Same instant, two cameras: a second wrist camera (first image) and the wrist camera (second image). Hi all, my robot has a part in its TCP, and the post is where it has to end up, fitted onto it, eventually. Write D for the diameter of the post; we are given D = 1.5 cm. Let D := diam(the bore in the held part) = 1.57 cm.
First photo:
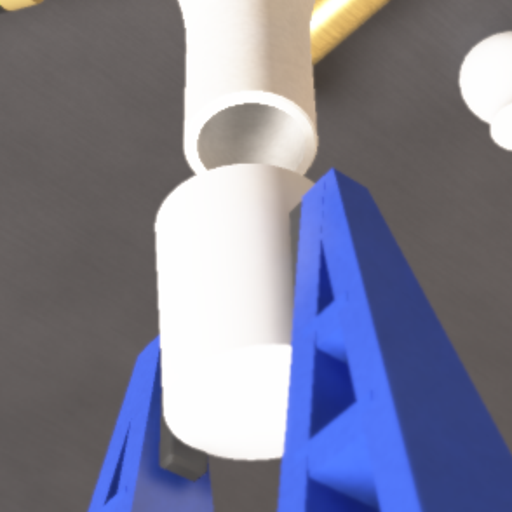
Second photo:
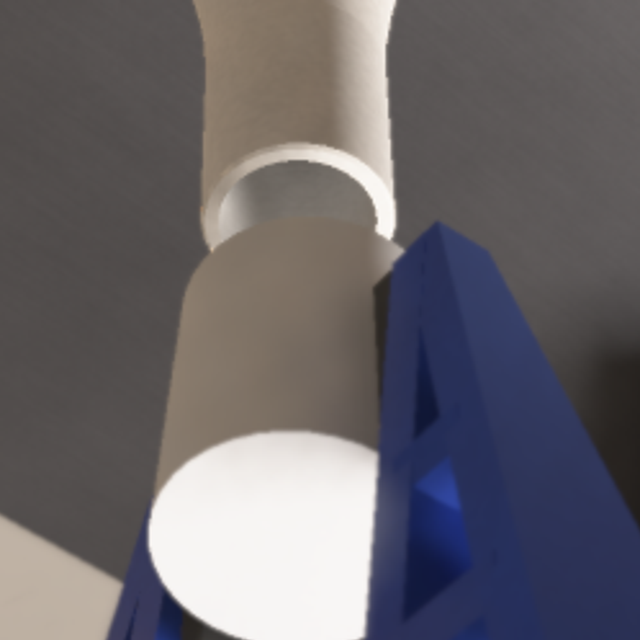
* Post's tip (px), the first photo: (251, 146)
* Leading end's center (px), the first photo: (244, 224)
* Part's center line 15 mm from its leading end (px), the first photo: (255, 334)
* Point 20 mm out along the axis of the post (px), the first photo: (254, 269)
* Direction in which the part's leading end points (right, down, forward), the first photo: [-0.09, -0.77, 0.63]
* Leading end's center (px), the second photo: (311, 321)
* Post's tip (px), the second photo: (297, 223)
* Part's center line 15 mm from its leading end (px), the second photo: (301, 455)
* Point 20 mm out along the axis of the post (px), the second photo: (300, 406)
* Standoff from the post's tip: 12.1 mm
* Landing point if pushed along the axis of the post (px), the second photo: (309, 214)
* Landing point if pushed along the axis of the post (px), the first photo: (243, 152)

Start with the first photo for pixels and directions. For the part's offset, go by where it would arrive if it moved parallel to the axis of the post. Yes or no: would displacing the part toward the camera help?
Yes

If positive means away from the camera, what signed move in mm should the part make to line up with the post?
-0.8 mm

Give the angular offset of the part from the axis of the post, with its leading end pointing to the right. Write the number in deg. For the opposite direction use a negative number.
-3

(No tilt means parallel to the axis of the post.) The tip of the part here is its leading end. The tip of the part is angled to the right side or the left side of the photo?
It is angled to the left side.

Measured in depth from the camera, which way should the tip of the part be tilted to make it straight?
Away from the camera
